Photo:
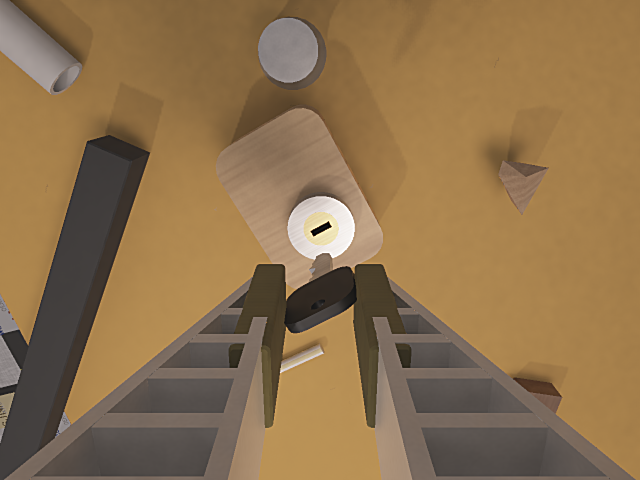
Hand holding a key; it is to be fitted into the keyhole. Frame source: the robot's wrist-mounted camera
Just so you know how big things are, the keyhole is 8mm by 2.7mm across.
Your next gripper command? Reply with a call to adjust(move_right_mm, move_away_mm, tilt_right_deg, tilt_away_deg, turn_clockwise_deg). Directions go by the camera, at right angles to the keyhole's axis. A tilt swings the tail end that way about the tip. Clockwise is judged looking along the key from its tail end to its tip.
adjust(0.3, -0.1, 0, 0, 0)

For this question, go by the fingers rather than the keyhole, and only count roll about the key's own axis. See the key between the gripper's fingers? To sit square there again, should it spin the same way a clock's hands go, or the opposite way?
It should spin the same way as a clock's hands, by 29.1°.

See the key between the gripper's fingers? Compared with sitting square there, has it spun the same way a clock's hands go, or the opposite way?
It has spun the opposite way to a clock's hands, by 29.1°.

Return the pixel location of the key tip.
[320, 257]

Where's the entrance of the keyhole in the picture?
[321, 228]

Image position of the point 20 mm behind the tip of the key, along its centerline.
[320, 283]

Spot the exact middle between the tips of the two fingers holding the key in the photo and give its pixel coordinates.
[319, 295]

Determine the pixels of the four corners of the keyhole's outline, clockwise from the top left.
[309, 230], [328, 220], [332, 226], [313, 236]

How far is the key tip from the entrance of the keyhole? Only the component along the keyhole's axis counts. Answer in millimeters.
28.6 mm

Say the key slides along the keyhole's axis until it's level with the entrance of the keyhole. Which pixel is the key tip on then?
[320, 229]
